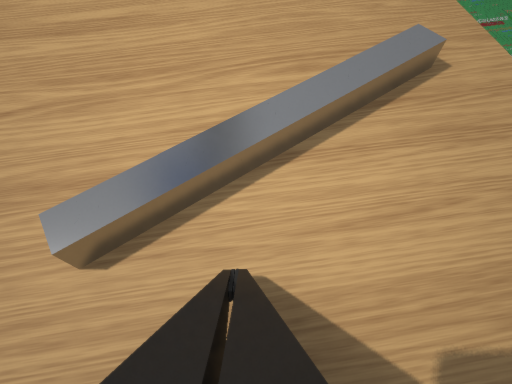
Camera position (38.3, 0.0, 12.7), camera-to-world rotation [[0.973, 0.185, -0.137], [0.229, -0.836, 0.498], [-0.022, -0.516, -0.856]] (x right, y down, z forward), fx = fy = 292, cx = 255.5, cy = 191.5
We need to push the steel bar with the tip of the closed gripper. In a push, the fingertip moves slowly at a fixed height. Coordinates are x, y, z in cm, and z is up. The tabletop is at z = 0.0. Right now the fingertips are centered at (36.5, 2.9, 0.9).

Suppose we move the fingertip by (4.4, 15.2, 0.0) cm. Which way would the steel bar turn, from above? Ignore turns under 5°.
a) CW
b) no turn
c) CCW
c

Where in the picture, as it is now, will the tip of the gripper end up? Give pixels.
(363, 58)

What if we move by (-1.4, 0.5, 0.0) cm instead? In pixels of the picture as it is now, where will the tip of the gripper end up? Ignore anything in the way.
(205, 253)

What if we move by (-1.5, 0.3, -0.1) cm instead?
(202, 259)
